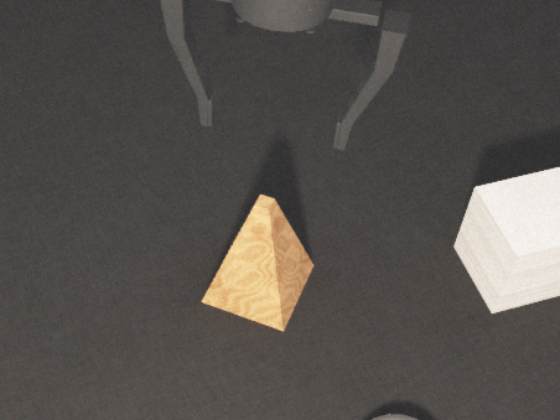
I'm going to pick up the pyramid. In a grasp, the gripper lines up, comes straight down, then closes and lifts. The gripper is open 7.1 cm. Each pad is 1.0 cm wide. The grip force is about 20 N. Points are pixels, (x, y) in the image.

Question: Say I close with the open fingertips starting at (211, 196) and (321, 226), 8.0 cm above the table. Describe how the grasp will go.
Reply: It's held firmly, and lifts cleanly.
